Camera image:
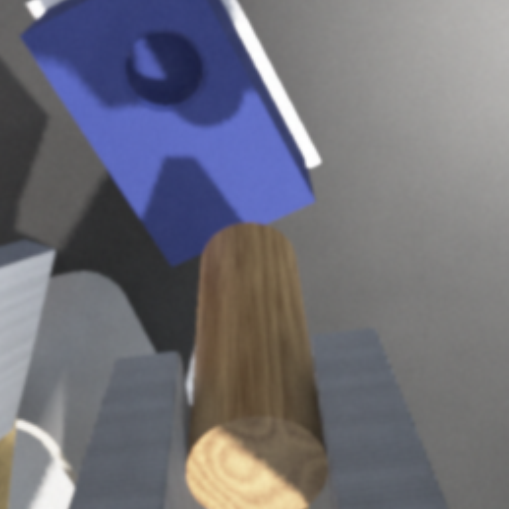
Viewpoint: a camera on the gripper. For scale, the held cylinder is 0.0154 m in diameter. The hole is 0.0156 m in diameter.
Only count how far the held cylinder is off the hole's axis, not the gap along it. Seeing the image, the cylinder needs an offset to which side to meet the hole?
The left
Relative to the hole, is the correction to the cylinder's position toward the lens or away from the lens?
Toward the lens
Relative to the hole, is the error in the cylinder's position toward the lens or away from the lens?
Away from the lens
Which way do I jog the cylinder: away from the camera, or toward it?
toward
